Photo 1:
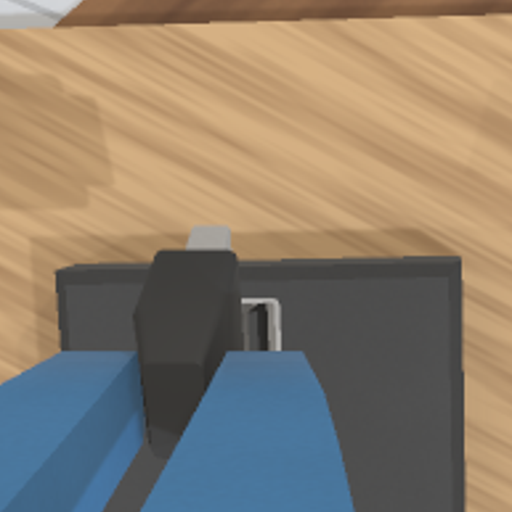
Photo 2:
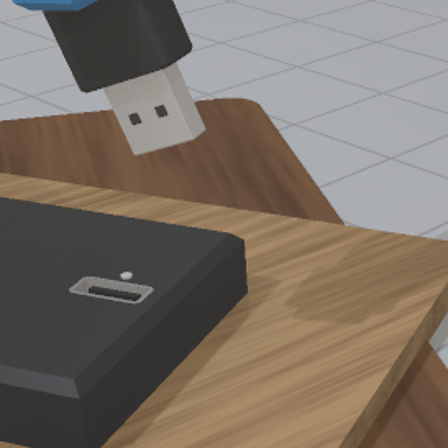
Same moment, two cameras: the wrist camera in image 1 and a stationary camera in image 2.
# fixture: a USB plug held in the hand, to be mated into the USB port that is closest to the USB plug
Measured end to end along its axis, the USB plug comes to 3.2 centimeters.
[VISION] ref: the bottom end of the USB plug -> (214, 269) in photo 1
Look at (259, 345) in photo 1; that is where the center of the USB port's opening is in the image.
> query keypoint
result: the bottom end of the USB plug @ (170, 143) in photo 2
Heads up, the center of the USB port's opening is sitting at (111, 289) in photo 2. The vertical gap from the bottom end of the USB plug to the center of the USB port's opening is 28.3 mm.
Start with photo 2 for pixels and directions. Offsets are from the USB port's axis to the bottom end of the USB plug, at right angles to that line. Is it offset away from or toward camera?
Toward
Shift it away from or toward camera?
Away
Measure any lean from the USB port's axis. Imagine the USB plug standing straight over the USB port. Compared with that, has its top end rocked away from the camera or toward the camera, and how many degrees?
Away from the camera, 10 degrees.
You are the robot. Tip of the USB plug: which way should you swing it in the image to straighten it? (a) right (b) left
b
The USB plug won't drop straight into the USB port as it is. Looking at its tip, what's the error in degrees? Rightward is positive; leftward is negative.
+19°
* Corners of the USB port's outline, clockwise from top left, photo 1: (240, 303), (274, 302), (277, 386), (244, 387)
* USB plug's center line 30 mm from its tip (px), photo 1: (179, 402)
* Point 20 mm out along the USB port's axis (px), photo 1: (237, 368)
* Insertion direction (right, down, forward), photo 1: [0.03, -0.18, 0.98]
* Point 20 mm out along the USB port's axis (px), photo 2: (97, 182)
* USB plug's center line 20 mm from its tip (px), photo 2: (115, 23)
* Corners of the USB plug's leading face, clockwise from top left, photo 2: (134, 156), (148, 146), (207, 129), (193, 140)
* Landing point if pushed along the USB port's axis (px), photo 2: (184, 299)
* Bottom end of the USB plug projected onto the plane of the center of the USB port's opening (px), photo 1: (248, 251)
